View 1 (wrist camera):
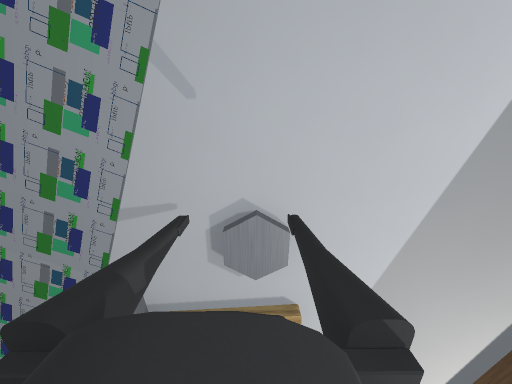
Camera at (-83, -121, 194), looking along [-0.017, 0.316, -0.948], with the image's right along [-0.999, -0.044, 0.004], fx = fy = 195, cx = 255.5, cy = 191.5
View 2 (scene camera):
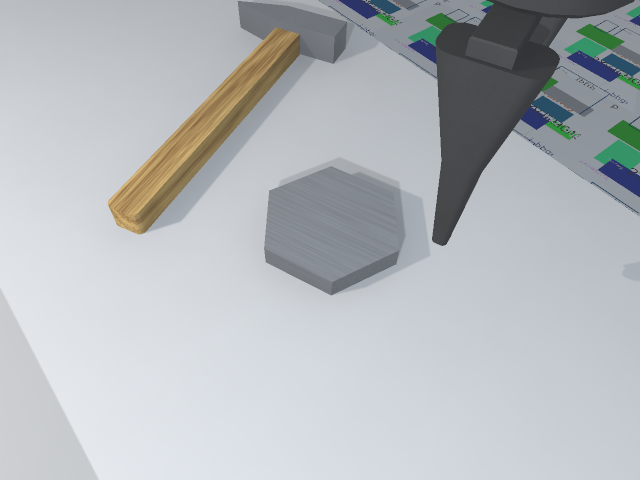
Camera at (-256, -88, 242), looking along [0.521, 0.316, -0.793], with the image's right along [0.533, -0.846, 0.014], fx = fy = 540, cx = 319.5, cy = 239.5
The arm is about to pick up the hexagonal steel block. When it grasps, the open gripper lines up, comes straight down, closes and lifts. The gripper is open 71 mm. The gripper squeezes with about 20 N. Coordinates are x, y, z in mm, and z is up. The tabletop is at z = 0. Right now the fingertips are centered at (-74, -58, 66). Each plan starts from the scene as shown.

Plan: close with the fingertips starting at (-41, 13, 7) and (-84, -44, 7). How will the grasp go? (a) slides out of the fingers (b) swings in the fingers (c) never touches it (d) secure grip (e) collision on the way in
a

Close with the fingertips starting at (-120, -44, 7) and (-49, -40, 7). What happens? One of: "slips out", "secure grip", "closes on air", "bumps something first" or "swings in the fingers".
closes on air

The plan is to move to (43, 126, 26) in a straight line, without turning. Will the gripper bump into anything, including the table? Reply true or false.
false

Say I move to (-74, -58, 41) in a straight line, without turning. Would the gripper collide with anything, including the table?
No.
